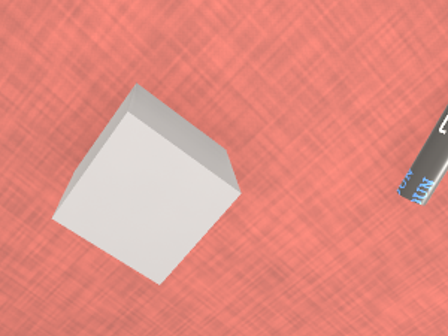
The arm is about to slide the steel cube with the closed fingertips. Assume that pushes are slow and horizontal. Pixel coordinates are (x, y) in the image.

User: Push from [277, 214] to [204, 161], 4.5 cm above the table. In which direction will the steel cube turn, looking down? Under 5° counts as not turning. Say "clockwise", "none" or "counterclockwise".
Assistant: counterclockwise

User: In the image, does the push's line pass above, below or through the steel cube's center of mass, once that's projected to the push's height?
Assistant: Above it

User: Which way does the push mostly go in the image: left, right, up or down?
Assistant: left
